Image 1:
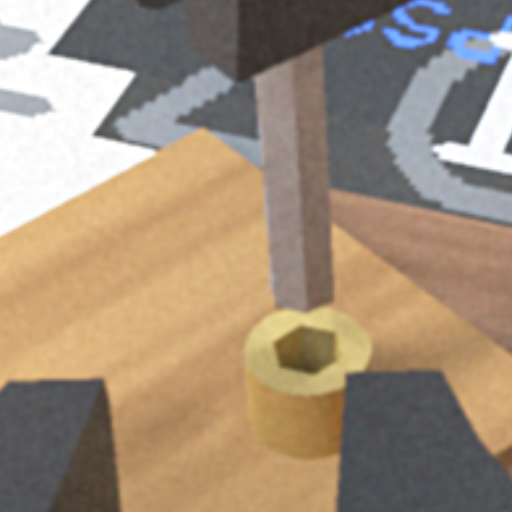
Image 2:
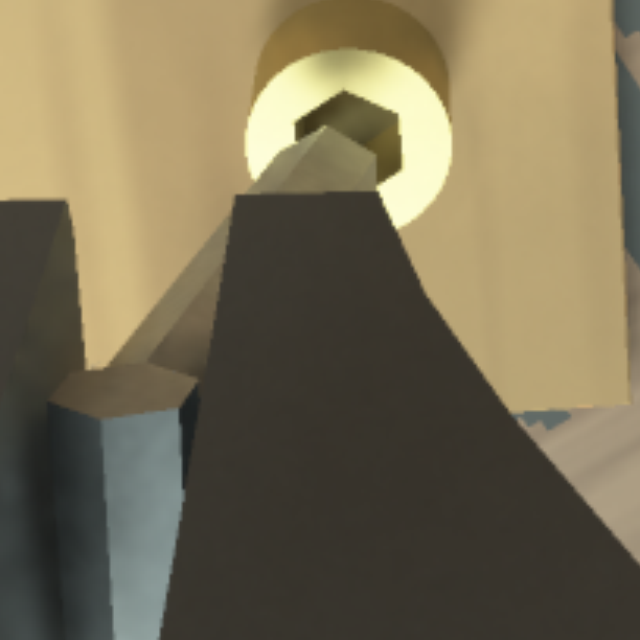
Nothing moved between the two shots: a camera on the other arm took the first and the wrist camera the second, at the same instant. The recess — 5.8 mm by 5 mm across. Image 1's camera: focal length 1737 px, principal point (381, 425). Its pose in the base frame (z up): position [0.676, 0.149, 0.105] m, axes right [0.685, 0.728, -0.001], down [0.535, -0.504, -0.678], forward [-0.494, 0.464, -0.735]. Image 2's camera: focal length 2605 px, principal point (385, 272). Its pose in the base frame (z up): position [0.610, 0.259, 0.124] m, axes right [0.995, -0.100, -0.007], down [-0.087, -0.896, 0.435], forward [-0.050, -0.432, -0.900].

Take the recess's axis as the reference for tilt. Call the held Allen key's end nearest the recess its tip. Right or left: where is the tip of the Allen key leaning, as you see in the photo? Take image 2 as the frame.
right
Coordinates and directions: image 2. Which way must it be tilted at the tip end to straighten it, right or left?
left
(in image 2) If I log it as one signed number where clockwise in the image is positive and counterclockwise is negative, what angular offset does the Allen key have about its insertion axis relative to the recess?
3°
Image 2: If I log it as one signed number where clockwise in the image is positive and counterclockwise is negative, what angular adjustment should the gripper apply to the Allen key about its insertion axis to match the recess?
-3°
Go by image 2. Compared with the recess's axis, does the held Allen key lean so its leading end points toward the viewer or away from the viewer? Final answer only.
away
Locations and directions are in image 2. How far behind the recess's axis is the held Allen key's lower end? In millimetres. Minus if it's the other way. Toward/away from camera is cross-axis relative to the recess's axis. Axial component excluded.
-0.3
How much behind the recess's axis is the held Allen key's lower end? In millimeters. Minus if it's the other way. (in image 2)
-0.3
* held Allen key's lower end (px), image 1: (303, 298)
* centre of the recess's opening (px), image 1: (307, 349)
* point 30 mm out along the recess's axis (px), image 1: (292, 23)
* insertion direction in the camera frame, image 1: [0.00, 0.68, 0.74]
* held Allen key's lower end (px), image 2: (329, 178)
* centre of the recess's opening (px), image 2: (348, 145)
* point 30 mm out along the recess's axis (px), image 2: (333, 460)
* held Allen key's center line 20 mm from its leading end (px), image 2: (221, 330)
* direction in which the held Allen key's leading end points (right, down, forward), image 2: [0.19, -0.33, 0.93]
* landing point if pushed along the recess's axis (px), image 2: (332, 139)
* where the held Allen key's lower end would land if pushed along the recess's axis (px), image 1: (305, 342)
